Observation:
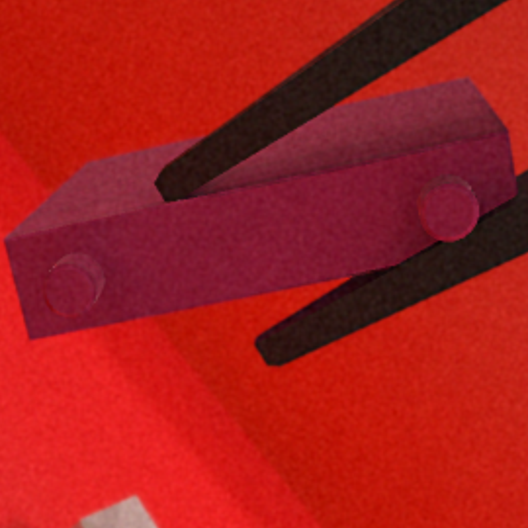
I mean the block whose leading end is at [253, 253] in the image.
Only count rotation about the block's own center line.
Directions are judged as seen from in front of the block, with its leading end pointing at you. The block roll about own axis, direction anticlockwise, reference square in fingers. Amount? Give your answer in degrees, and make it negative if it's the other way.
-19
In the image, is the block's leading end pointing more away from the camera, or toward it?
Toward
